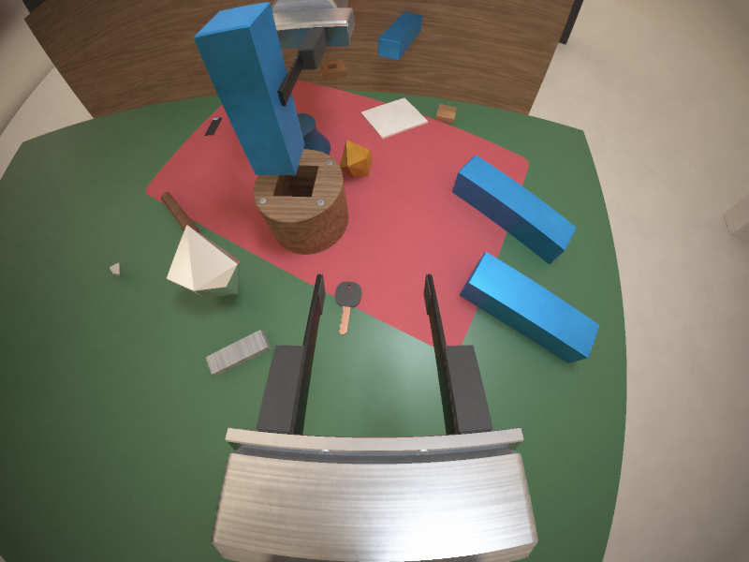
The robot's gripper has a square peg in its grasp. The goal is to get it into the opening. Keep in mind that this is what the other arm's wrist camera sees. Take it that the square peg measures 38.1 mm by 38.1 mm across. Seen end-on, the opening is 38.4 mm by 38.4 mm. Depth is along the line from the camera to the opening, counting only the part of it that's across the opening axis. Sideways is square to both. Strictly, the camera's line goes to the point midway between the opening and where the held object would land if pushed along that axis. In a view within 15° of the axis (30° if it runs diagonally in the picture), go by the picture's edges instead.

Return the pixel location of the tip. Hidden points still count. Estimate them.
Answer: (280, 159)
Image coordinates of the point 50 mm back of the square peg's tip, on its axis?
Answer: (266, 120)
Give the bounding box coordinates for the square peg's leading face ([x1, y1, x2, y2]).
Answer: [257, 145, 303, 175]
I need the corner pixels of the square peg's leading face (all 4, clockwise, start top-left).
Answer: (268, 146), (303, 145), (294, 175), (257, 175)
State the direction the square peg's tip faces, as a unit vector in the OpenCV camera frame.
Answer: [0.01, 0.35, 0.93]
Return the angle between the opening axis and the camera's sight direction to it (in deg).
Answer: 40.9°
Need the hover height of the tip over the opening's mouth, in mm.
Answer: 26.9 mm
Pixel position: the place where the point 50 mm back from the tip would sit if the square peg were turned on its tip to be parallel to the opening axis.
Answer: (266, 120)
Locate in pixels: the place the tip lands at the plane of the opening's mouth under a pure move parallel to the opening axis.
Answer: (287, 177)
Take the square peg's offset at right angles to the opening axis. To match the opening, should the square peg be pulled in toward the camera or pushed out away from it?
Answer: Pulled in
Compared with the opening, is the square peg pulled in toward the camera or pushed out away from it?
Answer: Pushed out
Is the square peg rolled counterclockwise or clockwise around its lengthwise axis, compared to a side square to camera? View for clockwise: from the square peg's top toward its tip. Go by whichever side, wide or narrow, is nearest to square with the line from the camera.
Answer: Clockwise
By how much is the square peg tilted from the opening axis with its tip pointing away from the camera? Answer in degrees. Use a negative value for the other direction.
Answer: 0.0
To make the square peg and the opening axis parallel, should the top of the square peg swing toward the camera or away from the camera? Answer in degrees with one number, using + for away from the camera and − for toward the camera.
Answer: 0.0
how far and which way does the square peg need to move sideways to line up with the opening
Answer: 7.1 mm right
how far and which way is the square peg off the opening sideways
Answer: 7.1 mm left
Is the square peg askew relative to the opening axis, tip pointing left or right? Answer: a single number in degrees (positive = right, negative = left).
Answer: 0.0
